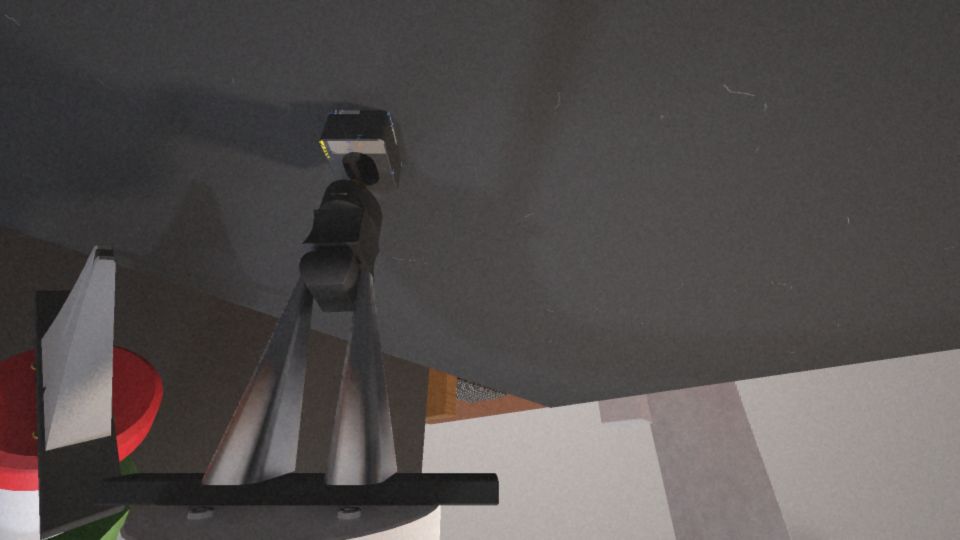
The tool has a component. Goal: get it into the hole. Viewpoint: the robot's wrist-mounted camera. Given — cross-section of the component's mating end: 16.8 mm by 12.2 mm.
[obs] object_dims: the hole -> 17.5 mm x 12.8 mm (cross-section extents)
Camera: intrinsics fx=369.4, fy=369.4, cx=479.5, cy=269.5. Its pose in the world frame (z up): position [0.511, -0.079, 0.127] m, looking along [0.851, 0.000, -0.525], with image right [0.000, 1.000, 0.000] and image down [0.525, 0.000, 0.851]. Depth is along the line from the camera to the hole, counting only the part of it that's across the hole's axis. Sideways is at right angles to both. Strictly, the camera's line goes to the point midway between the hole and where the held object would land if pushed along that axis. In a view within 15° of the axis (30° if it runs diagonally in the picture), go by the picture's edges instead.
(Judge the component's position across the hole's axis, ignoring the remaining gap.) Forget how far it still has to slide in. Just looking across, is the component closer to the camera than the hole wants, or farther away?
farther away
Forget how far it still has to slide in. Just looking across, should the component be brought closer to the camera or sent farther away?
closer
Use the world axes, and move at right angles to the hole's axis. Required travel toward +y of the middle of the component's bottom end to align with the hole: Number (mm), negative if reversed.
2.5
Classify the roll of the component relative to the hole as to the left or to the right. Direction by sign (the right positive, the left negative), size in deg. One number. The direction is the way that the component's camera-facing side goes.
0
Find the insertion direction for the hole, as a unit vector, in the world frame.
[0.00, 0.00, -1.00]
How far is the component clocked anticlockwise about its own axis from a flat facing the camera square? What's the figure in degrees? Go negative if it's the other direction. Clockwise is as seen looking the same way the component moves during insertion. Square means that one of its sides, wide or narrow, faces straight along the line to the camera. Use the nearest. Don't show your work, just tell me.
24
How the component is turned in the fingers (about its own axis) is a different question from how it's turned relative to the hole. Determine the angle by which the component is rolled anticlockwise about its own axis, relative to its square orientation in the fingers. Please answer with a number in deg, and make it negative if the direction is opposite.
0
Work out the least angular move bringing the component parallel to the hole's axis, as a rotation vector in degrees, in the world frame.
[3, 7, 0]
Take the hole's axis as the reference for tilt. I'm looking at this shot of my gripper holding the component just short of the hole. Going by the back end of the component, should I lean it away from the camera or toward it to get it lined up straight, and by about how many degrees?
Away from the camera, 8°
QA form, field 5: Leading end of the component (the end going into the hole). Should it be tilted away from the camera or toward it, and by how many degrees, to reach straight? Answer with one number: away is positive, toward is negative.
-8°
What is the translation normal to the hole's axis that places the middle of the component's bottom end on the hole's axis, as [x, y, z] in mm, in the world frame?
[-7.9, 2.5, 0.0]
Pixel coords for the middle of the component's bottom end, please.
(358, 192)
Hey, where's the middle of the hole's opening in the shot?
(361, 169)
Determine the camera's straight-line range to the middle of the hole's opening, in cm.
15.7 cm
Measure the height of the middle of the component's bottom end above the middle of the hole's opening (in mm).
4.7 mm
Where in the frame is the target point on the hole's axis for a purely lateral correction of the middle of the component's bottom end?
(359, 178)
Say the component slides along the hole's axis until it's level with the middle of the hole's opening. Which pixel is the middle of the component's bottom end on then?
(360, 184)
